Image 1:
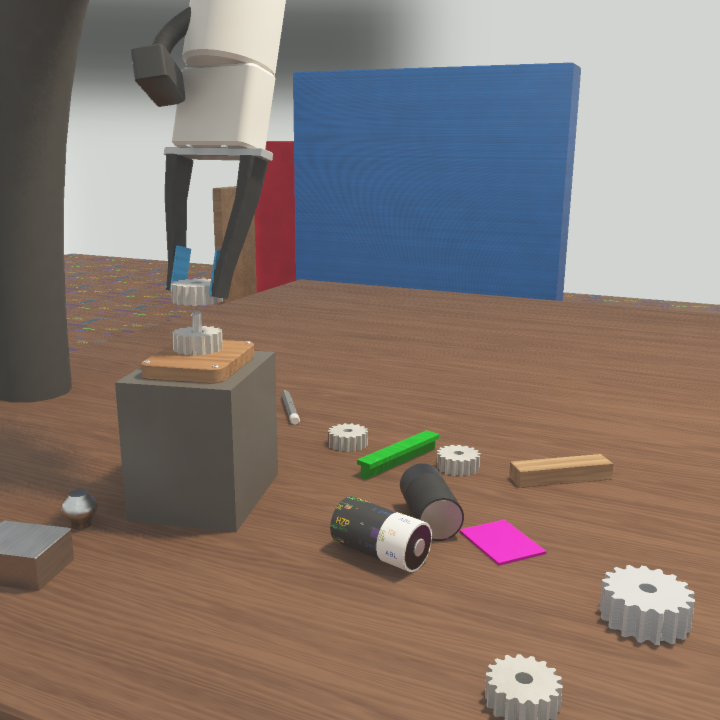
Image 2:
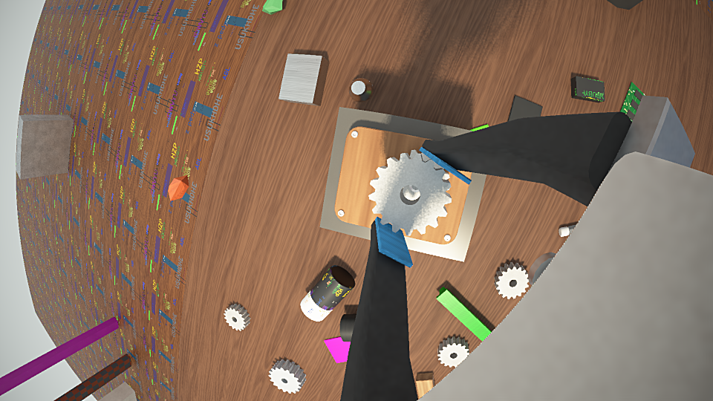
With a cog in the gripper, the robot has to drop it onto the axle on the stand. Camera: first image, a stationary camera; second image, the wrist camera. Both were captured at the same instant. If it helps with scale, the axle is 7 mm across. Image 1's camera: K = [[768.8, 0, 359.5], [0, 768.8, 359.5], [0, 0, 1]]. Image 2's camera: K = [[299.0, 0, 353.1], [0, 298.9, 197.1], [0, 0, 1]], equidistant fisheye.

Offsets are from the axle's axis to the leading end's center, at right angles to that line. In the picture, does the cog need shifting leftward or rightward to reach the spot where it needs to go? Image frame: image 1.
It needs shifting leftward.
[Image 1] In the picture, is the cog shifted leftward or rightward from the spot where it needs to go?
It's shifted rightward.
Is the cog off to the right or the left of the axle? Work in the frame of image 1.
It's off to the right.
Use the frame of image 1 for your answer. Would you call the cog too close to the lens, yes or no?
Yes
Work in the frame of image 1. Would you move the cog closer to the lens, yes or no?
No
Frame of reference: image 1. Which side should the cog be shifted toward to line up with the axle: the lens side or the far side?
the far side
